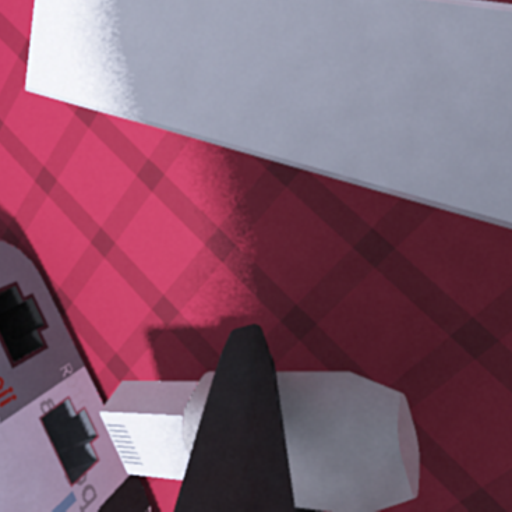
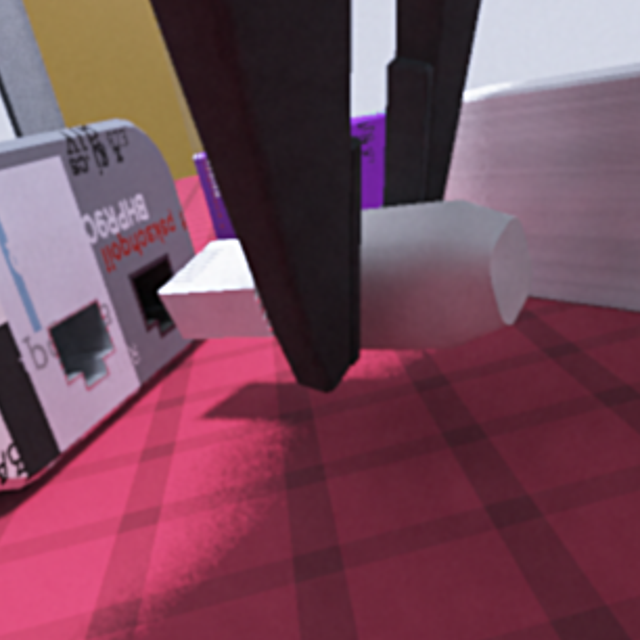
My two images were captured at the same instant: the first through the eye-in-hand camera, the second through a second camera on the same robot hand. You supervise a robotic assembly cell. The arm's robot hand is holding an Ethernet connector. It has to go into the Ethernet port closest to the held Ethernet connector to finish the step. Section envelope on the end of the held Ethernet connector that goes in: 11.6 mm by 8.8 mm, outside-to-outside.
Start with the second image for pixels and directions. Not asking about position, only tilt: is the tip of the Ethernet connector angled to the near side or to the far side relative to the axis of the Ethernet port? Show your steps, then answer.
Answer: If it were straight, the Ethernet connector would be seen about 64° from end-on
It's seen about 47° from end-on
Its back end leans 64 - 47 = 17° to the near side, so its tip points to the far side
=> Far side
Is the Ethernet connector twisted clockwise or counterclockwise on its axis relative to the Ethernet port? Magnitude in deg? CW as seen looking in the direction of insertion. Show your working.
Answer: Across its tip, its midline runs from (180, 259) to (212, 319)
Matched to the Ethernet port, that would run from (186, 255) to (206, 323)
So it's rolled about 15° counterclockwise
=> 15° counterclockwise
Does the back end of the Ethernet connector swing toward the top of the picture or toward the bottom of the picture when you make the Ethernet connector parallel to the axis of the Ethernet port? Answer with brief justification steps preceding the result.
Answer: Tip at (196, 290)
30 mm back along its center line: (408, 277)
If it were straight, that would be at (432, 251)
The difference has a component of 21.7 px toward the bottom of the picture
At about 9.19 px/mm, that's 21.7 / 9.19 = 2.4 mm
Its back end leans asin(2.4 / 30) = 5° that way, so its tip points toward the top of the picture
=> Up
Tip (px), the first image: (123, 426)
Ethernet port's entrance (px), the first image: (69, 439)
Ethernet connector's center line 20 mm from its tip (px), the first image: (241, 433)
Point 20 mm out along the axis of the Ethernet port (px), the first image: (150, 410)
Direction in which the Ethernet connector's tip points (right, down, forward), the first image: [-0.86, 0.17, 0.49]
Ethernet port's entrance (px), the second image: (82, 339)
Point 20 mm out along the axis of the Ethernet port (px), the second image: (223, 318)
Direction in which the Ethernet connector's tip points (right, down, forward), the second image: [-0.87, -0.03, 0.49]
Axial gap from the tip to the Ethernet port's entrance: 17.5 mm
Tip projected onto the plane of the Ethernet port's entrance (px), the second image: (73, 309)
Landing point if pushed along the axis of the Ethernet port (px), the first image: (53, 451)
